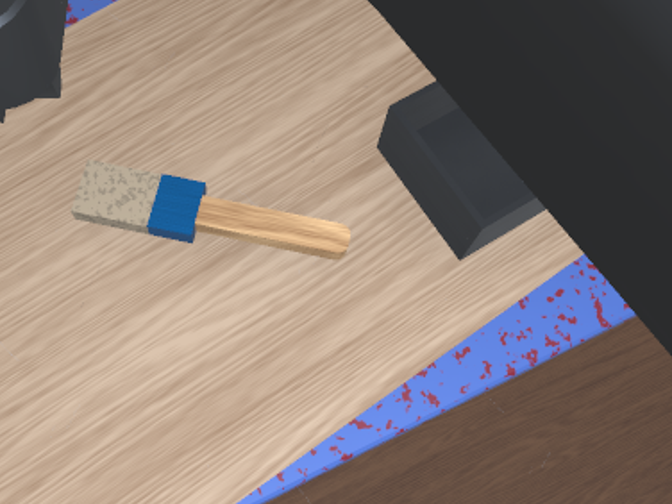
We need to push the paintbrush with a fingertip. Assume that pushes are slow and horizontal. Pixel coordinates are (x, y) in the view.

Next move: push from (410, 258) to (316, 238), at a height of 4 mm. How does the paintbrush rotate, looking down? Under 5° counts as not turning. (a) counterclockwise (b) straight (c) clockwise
b
